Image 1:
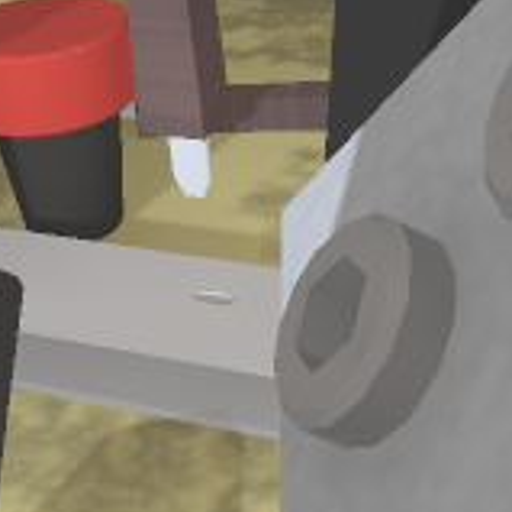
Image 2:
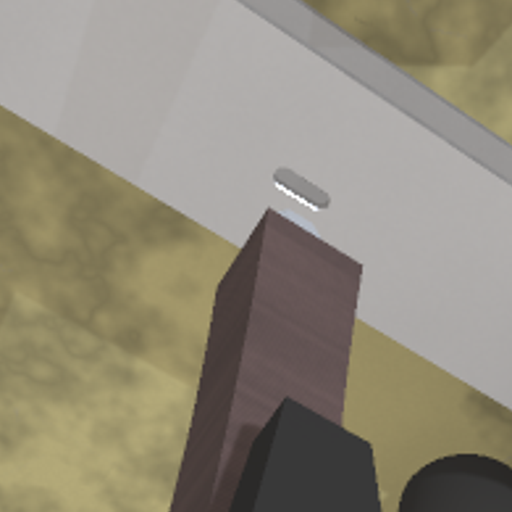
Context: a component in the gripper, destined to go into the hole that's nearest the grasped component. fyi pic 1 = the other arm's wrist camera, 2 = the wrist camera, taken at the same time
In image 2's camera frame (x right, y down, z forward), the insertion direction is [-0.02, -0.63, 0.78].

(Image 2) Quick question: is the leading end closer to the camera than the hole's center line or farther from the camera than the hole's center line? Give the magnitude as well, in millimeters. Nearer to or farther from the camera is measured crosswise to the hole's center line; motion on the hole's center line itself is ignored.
closer, 7.9 mm
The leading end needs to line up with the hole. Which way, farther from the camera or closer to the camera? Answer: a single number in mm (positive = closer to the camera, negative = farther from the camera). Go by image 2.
-7.9
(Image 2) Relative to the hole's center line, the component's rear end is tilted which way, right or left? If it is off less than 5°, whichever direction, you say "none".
none
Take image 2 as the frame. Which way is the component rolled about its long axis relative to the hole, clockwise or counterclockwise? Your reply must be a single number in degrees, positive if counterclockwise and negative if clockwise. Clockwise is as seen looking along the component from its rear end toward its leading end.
0
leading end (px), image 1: (195, 195)
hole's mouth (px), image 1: (214, 297)
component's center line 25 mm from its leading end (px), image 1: (177, 46)
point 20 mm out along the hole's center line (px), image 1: (201, 197)
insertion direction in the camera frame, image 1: [0.06, 0.90, 0.42]
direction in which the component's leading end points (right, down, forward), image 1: [0.06, 0.90, 0.42]
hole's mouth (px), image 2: (301, 189)
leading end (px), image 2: (299, 219)
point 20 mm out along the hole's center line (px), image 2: (289, 264)
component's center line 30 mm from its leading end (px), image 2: (274, 369)
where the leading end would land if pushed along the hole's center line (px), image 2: (313, 128)
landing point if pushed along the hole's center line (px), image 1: (211, 326)
